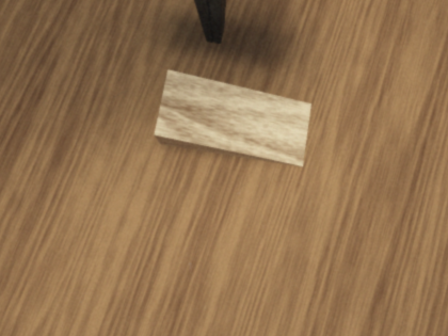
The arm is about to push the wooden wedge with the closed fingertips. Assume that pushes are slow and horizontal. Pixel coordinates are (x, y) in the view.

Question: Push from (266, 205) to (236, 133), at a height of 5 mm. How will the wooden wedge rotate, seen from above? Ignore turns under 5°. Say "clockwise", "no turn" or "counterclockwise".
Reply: counterclockwise

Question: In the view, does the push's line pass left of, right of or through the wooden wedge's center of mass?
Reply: Right of it

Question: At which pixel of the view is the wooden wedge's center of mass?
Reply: (216, 117)

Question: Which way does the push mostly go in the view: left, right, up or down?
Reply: up
